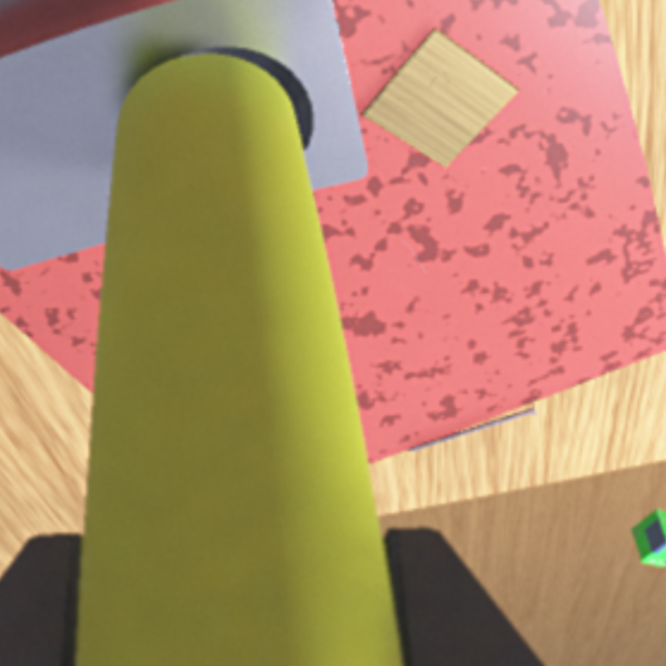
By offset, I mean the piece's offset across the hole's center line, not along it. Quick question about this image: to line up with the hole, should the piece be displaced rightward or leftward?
It should be displaced rightward.
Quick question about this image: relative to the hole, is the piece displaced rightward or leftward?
It's displaced leftward.
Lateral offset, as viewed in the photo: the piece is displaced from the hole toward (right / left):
Left
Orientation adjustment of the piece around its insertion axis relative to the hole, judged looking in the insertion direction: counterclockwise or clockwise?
counterclockwise
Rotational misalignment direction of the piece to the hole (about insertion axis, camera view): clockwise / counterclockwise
clockwise
